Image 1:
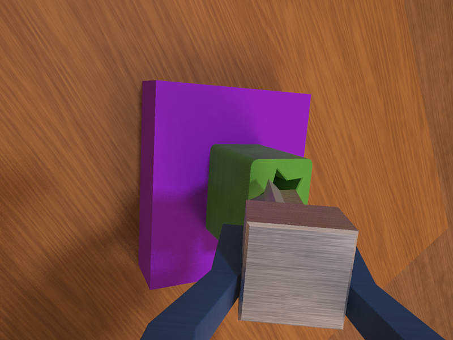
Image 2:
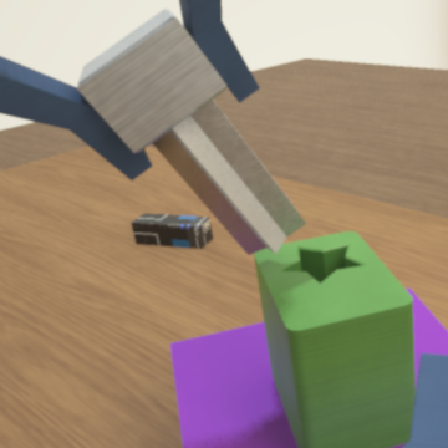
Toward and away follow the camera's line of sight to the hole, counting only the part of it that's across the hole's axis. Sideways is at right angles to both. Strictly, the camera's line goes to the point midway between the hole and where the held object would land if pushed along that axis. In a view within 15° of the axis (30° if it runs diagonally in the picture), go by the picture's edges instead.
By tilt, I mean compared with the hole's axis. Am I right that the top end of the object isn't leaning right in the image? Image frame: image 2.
Yes

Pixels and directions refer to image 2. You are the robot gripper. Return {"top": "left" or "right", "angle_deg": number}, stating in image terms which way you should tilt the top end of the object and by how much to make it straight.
{"top": "right", "angle_deg": 28}

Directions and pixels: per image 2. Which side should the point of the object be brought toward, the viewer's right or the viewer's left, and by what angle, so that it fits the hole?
The viewer's left, 28°

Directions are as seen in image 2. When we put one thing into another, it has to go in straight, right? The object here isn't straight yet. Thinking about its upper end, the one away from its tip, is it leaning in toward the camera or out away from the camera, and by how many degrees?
In toward the camera, 6 degrees.

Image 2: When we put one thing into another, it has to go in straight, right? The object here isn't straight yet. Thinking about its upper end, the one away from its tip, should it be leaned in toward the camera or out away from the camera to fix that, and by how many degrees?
Out away from the camera, 6 degrees.

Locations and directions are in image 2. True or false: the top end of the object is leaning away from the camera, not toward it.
False

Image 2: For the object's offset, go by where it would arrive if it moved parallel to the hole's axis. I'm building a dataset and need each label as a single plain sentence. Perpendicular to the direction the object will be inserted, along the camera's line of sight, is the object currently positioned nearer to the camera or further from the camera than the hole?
It is positioned nearer to the camera.

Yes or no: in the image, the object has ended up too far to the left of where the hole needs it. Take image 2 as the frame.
Yes

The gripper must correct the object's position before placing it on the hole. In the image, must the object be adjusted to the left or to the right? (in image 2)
To the right
